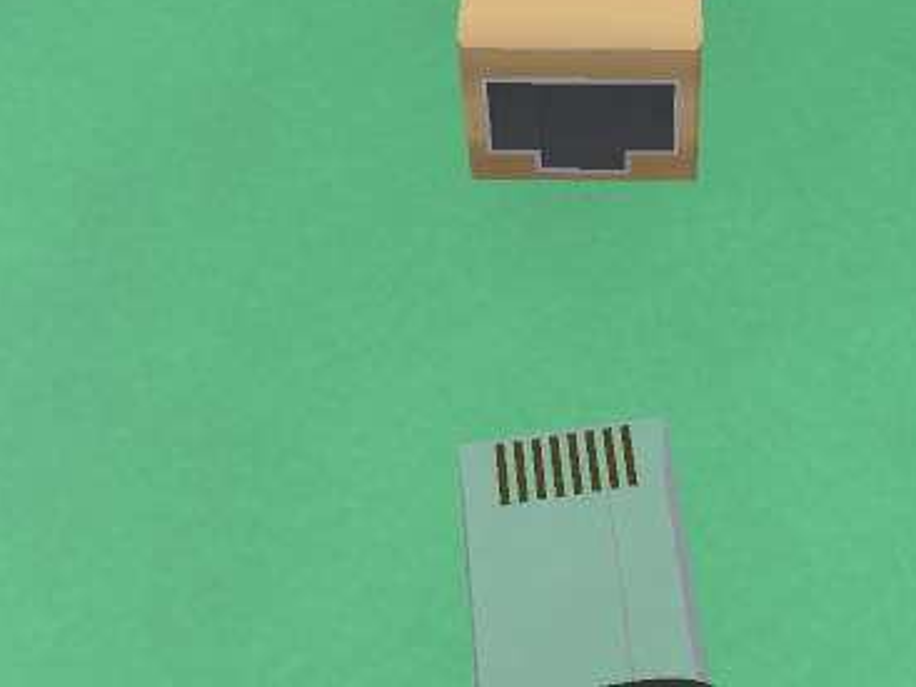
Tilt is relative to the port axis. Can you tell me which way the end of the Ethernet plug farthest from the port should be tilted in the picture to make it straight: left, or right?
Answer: Left

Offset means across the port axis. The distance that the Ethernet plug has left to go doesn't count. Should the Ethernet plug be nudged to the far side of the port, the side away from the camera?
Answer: Yes

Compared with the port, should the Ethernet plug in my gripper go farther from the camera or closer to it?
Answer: It should go farther from the camera.

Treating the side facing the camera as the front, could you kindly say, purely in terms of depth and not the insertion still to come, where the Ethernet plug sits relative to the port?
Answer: In front of it
